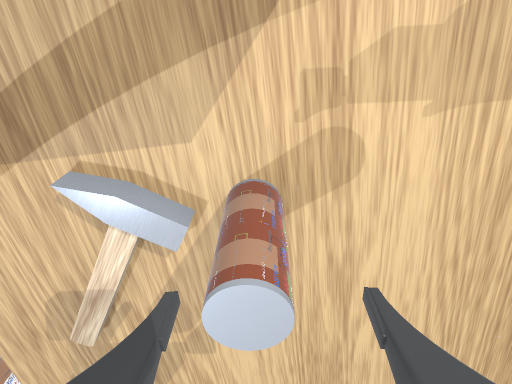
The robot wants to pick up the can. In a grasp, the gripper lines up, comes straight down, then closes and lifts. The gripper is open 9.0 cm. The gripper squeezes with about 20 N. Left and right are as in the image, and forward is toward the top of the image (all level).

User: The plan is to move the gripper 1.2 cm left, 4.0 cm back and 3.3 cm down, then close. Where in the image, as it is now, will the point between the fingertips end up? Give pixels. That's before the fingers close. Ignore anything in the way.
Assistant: (249, 301)

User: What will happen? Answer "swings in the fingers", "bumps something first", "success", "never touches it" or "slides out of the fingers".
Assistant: success
